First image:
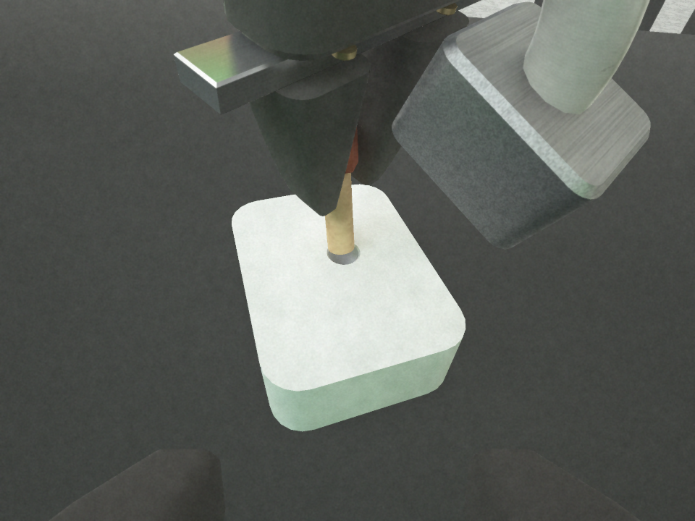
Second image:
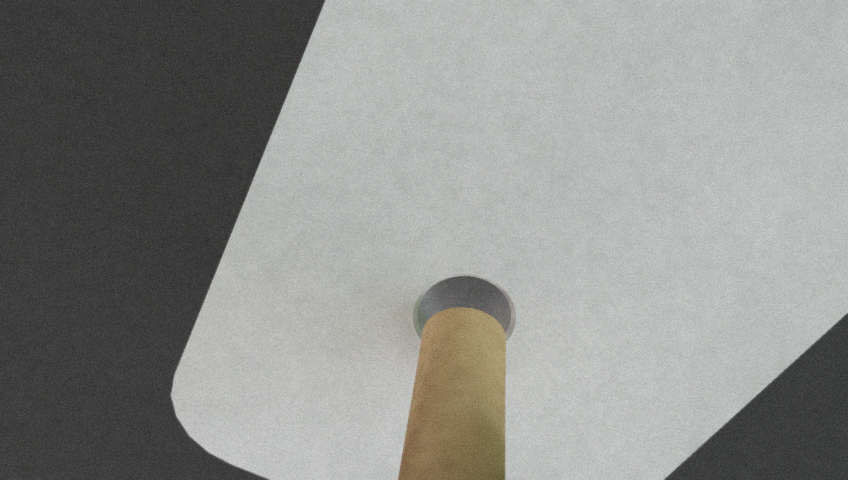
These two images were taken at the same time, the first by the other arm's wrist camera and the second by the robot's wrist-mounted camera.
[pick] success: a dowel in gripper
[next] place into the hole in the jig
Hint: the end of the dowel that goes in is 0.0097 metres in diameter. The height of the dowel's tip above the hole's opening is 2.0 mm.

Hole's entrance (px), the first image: (343, 252)
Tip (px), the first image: (341, 246)
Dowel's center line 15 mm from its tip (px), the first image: (338, 210)
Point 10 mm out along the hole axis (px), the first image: (344, 232)
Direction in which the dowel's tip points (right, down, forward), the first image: [0.05, 0.81, 0.59]
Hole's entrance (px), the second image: (464, 318)
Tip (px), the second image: (463, 337)
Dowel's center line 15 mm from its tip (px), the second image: (453, 456)
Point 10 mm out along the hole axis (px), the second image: (464, 375)
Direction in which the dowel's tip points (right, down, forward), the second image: [0.12, -0.59, 0.80]
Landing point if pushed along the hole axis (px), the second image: (463, 327)
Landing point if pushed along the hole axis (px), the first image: (341, 250)
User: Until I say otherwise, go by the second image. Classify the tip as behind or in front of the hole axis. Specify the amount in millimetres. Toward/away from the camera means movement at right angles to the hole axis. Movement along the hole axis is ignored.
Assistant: Behind, 1.3 mm
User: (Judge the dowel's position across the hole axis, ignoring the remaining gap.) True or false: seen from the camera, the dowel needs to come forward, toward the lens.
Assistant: True
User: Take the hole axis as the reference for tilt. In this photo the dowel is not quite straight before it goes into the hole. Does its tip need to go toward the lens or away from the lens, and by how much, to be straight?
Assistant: Away from the lens, 10.3°
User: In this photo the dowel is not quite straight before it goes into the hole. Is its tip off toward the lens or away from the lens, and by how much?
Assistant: Toward the lens, 10.3°
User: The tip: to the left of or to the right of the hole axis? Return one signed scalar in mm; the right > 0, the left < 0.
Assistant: 0.0
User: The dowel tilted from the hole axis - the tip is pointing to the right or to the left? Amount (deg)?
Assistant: Right, 4.0 degrees
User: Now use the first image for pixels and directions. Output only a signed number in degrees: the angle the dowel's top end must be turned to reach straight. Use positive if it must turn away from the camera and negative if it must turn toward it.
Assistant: -9.8
